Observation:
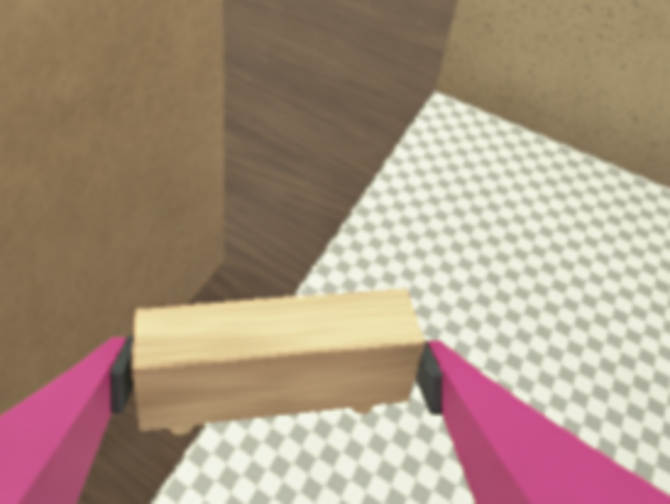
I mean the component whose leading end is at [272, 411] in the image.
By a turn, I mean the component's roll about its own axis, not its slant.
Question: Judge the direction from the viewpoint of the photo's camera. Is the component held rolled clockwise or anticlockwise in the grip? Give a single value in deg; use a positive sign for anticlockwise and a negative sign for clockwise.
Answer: 8
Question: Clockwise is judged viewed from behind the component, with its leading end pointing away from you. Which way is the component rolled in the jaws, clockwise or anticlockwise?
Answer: anticlockwise
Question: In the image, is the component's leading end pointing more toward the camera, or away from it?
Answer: away
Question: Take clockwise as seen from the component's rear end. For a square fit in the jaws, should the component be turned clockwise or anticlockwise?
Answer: clockwise
